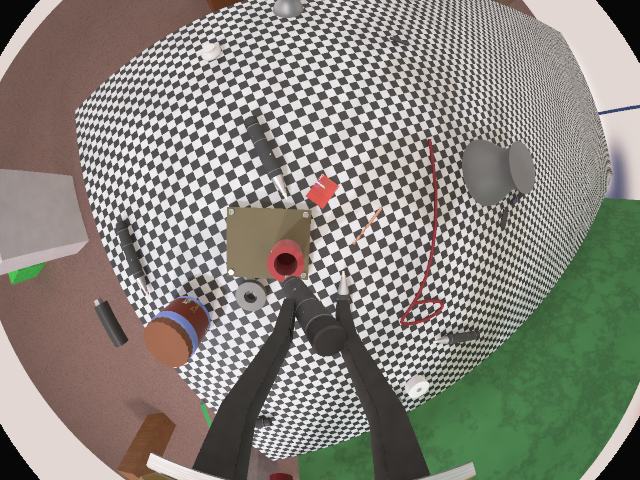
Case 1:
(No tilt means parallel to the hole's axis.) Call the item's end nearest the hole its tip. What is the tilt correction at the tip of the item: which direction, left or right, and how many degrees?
Right, 11.5°

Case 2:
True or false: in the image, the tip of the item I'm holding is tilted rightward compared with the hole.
False

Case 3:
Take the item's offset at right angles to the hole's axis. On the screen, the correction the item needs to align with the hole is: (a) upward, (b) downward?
(a) upward

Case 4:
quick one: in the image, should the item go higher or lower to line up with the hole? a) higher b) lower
a

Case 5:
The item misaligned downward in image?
Yes
